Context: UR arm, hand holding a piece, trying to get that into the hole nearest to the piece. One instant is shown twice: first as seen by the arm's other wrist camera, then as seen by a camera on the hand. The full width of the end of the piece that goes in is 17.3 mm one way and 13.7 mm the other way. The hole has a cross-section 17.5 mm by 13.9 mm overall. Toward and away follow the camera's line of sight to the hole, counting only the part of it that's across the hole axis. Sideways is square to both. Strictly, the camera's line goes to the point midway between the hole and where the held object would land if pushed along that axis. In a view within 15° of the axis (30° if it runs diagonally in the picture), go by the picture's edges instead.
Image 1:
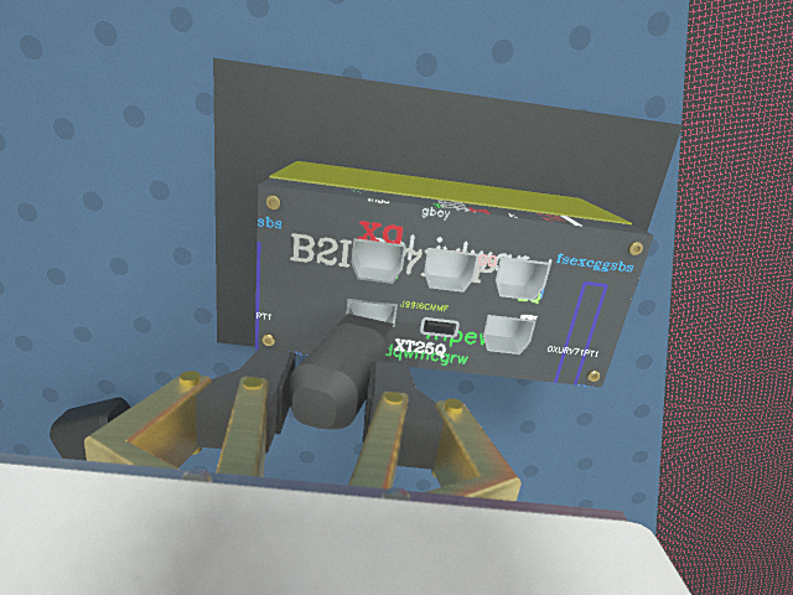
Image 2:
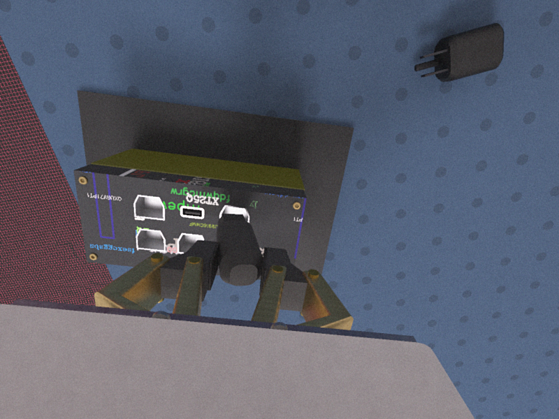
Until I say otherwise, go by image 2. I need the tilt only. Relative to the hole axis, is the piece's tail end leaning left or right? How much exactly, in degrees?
right, 14 degrees
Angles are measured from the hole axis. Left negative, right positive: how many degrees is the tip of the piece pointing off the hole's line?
-14°
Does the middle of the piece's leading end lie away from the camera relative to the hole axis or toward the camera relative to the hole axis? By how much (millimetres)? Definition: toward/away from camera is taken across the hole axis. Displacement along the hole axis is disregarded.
toward, 0.9 mm
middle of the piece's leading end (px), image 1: (368, 335)
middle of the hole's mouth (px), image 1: (370, 319)
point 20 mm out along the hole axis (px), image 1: (368, 343)
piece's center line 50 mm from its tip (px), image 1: (315, 406)
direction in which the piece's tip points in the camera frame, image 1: [0.23, -0.31, 0.92]
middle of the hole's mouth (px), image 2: (234, 217)
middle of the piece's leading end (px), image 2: (232, 223)
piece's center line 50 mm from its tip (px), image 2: (243, 274)
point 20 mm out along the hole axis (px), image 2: (229, 231)
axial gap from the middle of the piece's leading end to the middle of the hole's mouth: 11.9 mm
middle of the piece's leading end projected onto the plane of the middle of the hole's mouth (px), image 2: (234, 216)
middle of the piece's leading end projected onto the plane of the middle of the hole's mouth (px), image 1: (370, 321)
